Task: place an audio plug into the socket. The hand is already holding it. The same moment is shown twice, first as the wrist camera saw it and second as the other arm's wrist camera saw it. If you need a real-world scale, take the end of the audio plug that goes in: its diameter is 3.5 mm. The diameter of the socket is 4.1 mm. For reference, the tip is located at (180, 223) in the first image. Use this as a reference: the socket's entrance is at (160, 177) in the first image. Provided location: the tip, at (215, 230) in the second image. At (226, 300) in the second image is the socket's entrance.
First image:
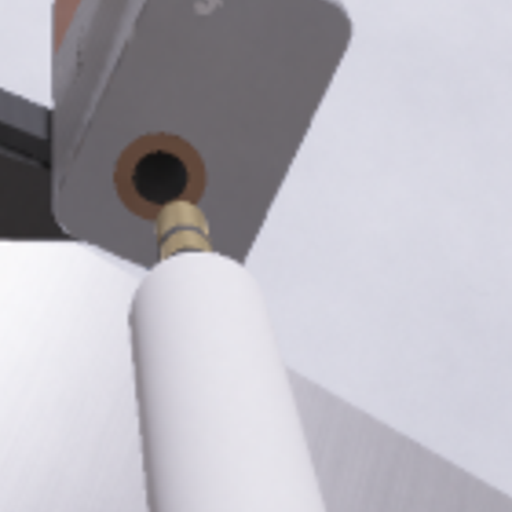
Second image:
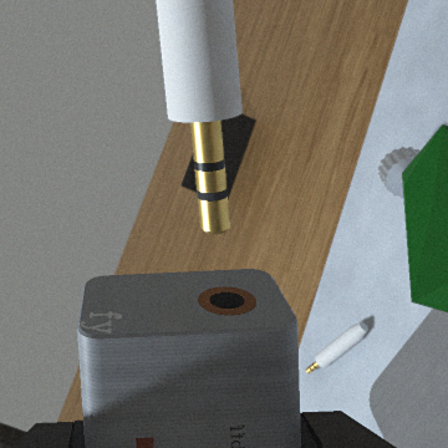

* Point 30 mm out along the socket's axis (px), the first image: (196, 418)
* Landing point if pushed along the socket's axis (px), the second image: (218, 298)
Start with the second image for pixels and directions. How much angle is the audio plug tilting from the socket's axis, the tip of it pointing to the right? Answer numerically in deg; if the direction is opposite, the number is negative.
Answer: 3
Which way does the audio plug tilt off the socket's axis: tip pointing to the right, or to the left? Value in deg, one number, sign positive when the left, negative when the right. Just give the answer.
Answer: -3
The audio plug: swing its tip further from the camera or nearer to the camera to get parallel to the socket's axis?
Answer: Nearer
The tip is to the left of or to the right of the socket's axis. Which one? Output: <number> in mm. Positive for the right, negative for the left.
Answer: -1.0
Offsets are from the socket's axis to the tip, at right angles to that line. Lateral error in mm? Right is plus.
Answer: -1.0 mm
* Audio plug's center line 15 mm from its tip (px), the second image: (203, 105)
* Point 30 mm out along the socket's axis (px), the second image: (216, 48)
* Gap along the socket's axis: 8.5 mm
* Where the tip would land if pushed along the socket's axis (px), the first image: (171, 169)
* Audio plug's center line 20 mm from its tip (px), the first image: (208, 372)
